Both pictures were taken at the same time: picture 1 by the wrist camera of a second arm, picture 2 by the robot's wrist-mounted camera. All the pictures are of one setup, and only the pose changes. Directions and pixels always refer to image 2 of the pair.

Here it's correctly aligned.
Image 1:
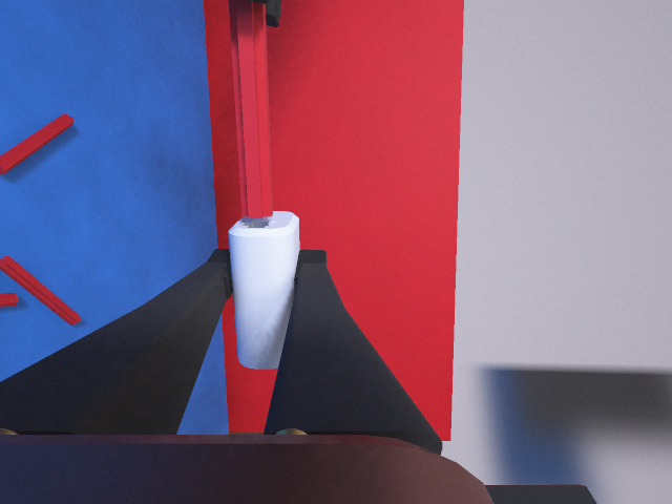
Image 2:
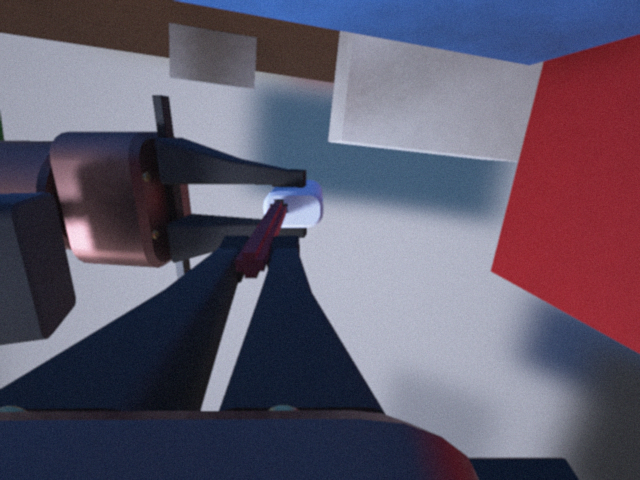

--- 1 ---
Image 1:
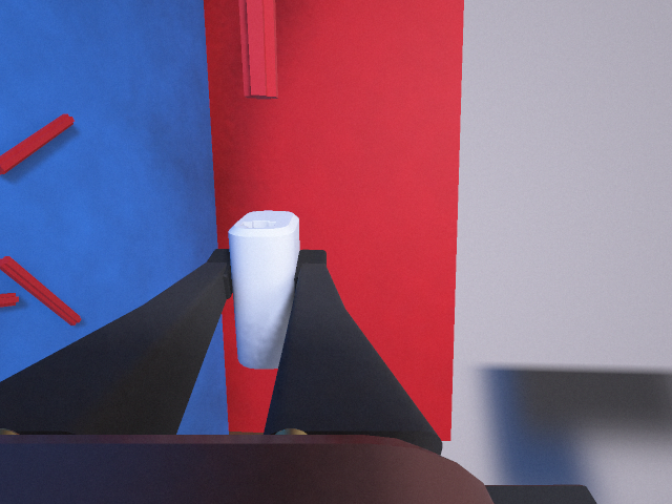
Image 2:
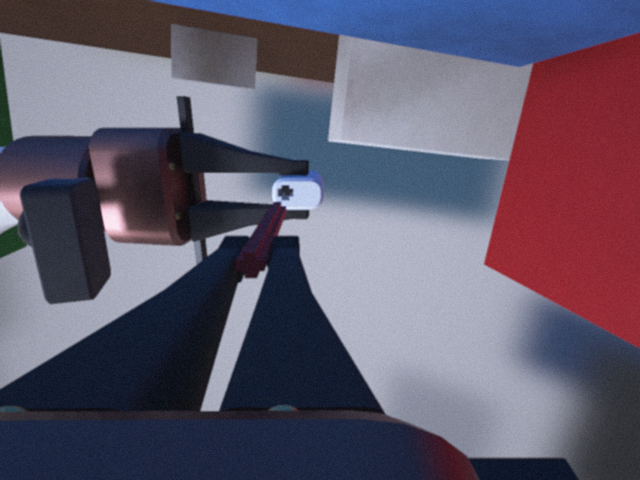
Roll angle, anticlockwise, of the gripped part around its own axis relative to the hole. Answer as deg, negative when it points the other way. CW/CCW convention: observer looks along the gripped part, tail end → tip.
0
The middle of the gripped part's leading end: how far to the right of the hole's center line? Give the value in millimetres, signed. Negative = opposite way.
-0.8
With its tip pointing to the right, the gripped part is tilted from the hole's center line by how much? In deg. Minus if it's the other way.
0
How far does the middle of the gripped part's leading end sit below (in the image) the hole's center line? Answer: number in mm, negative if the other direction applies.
+2.8
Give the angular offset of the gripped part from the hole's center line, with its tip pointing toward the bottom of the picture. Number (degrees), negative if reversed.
0
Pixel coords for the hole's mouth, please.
(285, 192)
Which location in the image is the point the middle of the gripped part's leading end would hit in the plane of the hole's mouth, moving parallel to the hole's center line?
(284, 197)

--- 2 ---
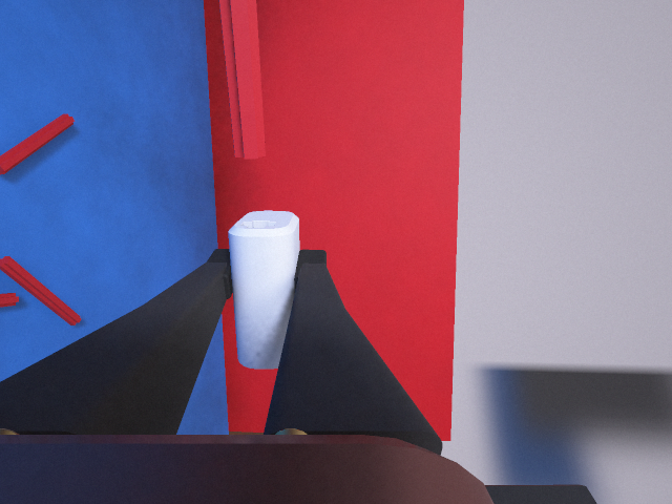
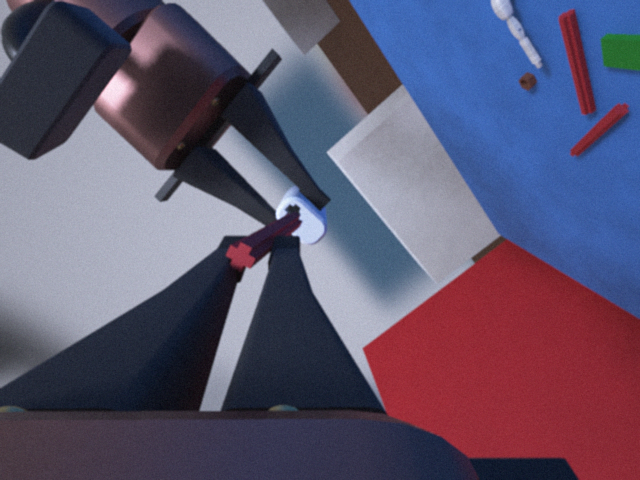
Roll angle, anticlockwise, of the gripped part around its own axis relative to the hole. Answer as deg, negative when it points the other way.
+16
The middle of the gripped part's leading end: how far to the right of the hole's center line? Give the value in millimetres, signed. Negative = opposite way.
+2.0
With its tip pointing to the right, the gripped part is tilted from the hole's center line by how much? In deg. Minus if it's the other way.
+8
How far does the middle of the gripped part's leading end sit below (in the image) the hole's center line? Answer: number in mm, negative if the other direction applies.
-0.5
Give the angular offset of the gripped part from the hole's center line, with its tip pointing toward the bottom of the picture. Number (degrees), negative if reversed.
+6
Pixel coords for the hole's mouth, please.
(293, 212)
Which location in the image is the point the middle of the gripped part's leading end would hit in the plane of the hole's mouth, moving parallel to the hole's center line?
(296, 211)
